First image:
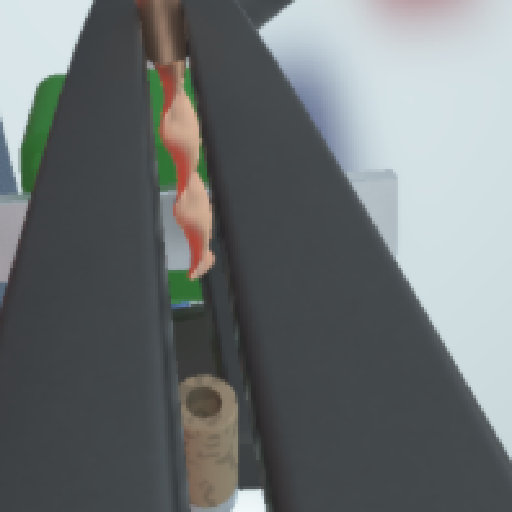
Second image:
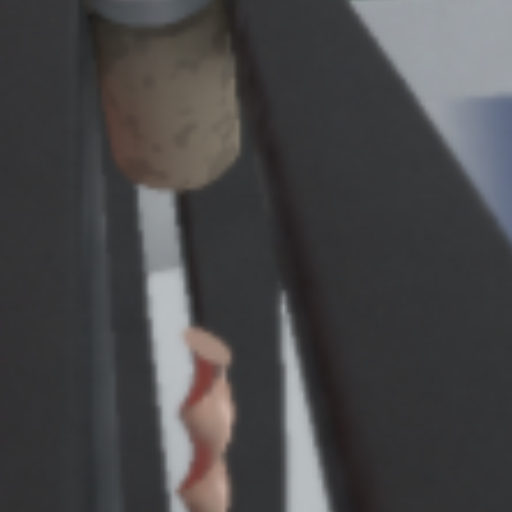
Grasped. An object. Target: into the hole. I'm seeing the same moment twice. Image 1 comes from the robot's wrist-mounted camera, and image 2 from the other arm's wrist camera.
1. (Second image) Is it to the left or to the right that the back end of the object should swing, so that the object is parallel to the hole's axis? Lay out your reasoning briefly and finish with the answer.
Leading end at (206, 345)
20 mm back along its center line: (203, 460)
If it were straight, that would be at (222, 457)
The difference has a component of 19.7 px to the left
At about 9.31 px/mm, that's 19.7 / 9.31 = 2.1 mm
Its back end leans asin(2.1 / 20) = 6° that way, so its leading end points to the right
Answer: Right
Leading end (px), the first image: (200, 266)
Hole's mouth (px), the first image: (203, 402)
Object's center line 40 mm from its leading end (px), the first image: (165, 45)
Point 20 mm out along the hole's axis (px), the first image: (201, 312)
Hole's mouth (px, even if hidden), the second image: (176, 144)
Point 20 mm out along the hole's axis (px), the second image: (197, 286)
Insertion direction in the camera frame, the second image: [-0.12, -0.78, -0.62]
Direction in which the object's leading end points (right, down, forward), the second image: [-0.01, -0.79, -0.61]
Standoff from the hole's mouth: 29.4 mm
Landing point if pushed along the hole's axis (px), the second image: (177, 144)
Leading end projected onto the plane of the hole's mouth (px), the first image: (204, 402)
